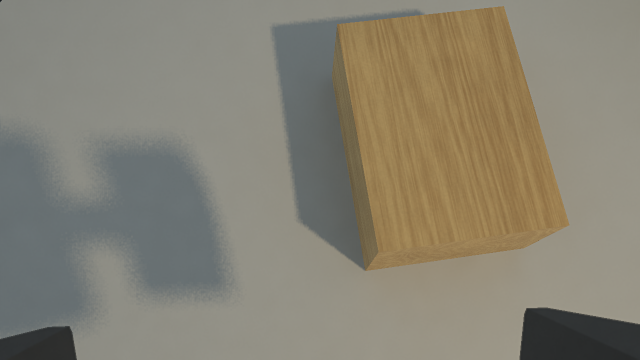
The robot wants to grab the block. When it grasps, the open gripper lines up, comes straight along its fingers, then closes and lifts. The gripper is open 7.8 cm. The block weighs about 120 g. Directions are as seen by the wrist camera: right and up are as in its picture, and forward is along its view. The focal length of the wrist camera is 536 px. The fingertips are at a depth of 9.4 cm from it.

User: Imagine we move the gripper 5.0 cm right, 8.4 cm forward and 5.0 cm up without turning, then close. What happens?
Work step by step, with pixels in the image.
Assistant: Open fingertips: (343, 120) and (575, 114)
Their height above the table: 4.5 cm
Way in: clear.
Between the pads: nothing. They close 0.4 cm short of it.
Answer: The fingers miss it, and close on air.
